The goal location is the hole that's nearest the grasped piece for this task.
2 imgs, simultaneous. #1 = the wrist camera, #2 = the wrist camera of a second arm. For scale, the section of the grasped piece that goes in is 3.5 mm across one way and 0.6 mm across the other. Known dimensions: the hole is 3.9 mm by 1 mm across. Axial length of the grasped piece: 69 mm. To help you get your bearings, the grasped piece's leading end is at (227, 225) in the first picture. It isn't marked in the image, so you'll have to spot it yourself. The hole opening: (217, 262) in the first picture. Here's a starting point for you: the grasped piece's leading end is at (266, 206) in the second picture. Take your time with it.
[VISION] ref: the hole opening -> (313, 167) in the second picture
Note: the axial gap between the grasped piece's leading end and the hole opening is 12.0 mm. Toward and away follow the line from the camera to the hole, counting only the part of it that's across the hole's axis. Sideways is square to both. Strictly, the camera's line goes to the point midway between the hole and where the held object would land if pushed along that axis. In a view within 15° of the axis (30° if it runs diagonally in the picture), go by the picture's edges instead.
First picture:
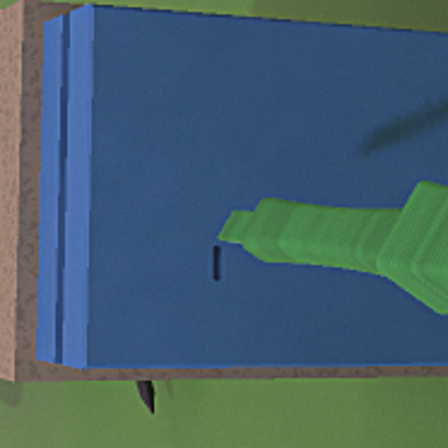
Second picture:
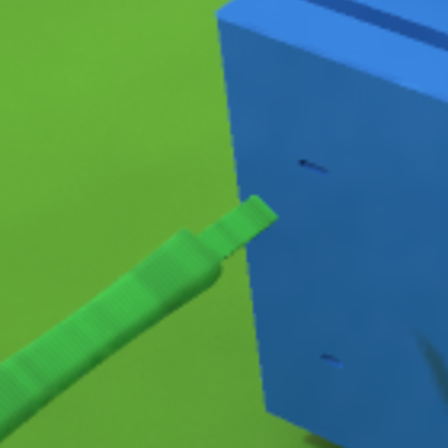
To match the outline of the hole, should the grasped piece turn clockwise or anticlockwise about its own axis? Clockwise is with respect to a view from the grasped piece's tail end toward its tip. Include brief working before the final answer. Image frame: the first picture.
Across its tip, its midline runs from (219, 239) to (236, 210)
Matched to the hole, that would run from (227, 242) to (228, 208)
So it's rolled about 31° clockwise
Final answer: anticlockwise
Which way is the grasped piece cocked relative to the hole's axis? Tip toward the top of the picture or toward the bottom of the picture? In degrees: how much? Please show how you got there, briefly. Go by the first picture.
Tip at (227, 225)
30 mm back along its center line: (371, 240)
If it were straight, that would be at (371, 221)
The difference has a component of 19.6 px toward the bottom of the picture
At about 11.68 px/mm, that's 19.6 / 11.68 = 1.7 mm
Its tail end leans asin(1.7 / 30) = 3° that way, so its tip points toward the top of the picture
Final answer: up, 3°
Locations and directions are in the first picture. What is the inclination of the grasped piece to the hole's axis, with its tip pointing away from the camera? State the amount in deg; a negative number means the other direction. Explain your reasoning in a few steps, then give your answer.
Tip at (227, 225)
30 mm back along its center line: (371, 240)
If it were straight, that would be at (371, 221)
The difference has a component of 0.7 px further from the camera
At about 10.28 px/mm, that's 0.7 / 10.28 = 0.1 mm
Its tail end leans asin(0.1 / 30) = 0° that way
Final answer: 0
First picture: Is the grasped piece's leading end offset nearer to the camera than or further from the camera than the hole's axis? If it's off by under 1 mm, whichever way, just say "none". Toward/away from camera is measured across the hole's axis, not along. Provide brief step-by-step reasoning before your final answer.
The first picture: tip at (227, 225), hole at (217, 262)
The second picture: tip at (266, 206), hole at (313, 167)
Let g be the gap along the axis, d the offset away from the first picture's camera, and s the offset downward in the first picture
s ≈ -4.0 mm
In the first picture it looks 1.0 mm out along the axis: 0.4 g + 0.91 d + 0.03 s = 1.0
In the second picture it looks 6.1 mm out along the axis: 0.8 g + 0.44 d + 0.42 s = 6.1
Solving: g = 11.9 mm, d = -4.0 mm
Final answer: nearer
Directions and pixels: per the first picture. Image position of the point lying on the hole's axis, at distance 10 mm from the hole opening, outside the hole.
(255, 263)
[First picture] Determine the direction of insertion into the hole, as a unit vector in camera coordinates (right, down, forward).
[-0.38, 0.04, 0.93]
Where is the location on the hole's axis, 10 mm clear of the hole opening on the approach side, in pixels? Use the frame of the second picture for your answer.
(252, 217)
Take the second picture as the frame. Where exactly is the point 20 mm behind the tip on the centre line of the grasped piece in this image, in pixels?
(120, 314)
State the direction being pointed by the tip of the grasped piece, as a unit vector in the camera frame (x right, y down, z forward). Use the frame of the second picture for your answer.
[0.56, -0.47, 0.68]
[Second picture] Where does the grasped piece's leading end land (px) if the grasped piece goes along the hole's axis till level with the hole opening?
(340, 147)
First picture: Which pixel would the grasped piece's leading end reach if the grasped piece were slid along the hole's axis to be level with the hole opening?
(182, 226)
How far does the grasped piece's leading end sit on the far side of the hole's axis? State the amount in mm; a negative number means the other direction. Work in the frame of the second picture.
-5.7
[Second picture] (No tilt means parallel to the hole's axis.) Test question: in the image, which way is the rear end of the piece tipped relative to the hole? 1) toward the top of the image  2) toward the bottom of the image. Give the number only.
1
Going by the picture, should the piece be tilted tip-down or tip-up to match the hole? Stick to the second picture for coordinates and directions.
tip-up
